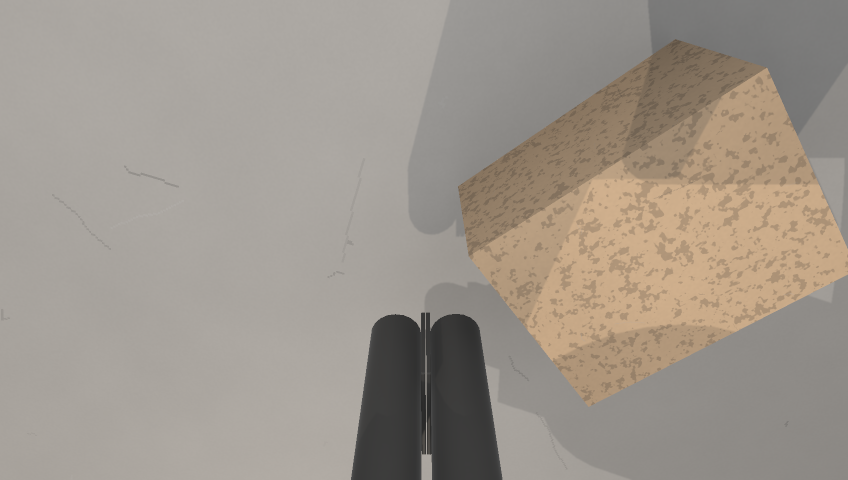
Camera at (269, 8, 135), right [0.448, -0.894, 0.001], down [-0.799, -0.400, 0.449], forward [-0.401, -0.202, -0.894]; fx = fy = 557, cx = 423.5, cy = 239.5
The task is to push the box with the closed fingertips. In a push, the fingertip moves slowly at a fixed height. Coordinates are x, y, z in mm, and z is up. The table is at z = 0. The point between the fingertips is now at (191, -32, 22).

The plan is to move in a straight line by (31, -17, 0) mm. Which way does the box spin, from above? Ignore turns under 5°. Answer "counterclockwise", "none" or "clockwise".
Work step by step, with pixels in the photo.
The push goes from (425, 351) to (548, 280).
In the photo, it goes mostly right.
The center of mass is at (632, 222). Projected to the push's height, it's at (637, 229).
The push's line passes through the center of mass.
Pushing right, through the center of mass, slides it with almost no turn.
Answer: none
